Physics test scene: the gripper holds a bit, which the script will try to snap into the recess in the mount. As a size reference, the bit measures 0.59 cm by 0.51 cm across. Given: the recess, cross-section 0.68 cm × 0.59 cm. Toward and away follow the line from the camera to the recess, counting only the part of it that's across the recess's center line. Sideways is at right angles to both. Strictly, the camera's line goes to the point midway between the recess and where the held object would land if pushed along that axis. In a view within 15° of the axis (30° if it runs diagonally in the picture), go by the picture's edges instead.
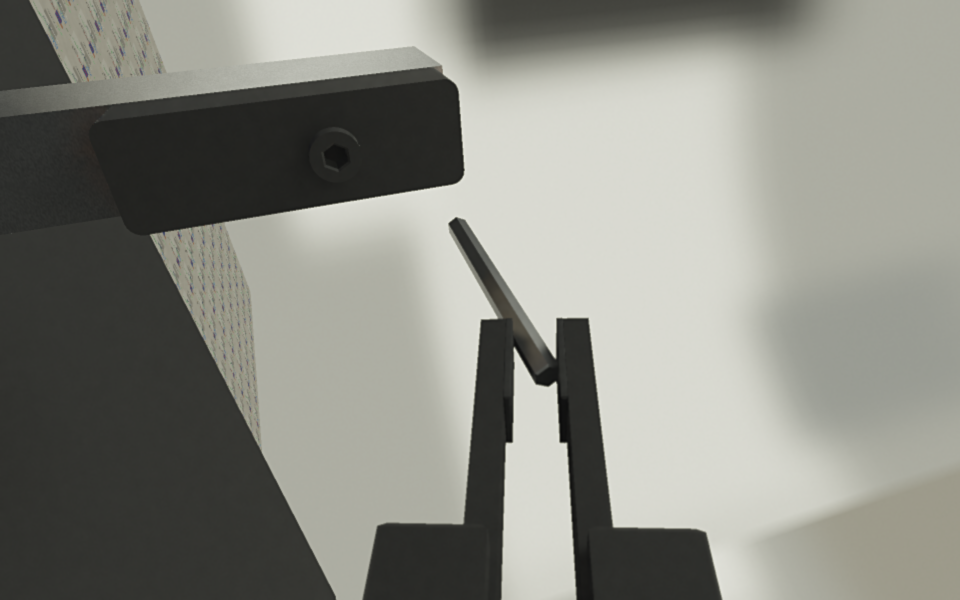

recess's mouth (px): [336, 157]
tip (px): [456, 225]
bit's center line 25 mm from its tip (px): [481, 266]
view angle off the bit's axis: 28.4 deg
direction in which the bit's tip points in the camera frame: [-0.28, -0.51, 0.81]
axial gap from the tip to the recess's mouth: 8 mm
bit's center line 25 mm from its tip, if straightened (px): [483, 264]
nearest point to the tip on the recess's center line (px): [339, 167]
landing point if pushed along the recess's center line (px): [449, 214]

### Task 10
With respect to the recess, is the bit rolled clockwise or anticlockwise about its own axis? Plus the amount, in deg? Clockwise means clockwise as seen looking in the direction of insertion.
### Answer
2.0 deg anticlockwise

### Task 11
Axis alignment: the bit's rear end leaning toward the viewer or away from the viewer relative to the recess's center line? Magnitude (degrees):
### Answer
1.0 deg away

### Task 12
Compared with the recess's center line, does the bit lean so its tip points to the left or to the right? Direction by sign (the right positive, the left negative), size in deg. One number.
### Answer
1.1

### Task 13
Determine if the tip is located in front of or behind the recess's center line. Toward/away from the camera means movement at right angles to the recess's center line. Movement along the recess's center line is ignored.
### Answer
behind

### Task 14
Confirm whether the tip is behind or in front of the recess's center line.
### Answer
behind

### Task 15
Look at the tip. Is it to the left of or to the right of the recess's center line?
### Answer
right

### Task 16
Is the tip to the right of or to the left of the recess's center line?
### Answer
right
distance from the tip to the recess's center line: 36 mm
